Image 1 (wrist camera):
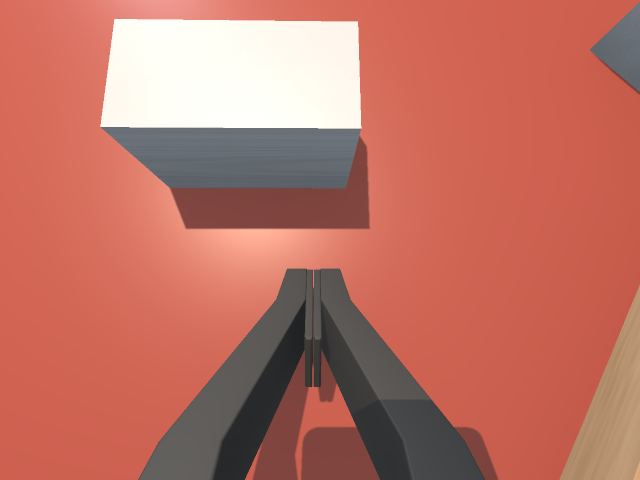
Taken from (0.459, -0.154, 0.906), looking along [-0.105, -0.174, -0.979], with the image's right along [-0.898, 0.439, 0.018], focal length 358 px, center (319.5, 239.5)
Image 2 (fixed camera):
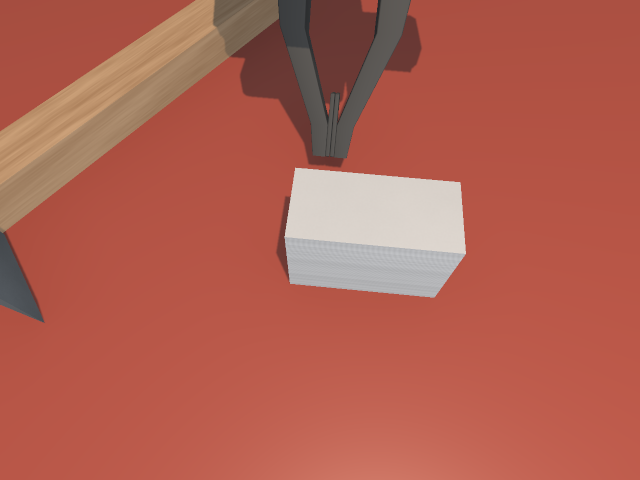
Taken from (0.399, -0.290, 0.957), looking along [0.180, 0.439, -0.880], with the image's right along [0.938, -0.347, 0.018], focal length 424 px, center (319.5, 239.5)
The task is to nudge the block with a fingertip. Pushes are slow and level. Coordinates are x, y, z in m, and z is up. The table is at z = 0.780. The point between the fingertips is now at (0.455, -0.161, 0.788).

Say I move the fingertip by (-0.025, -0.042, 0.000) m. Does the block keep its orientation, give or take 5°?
No
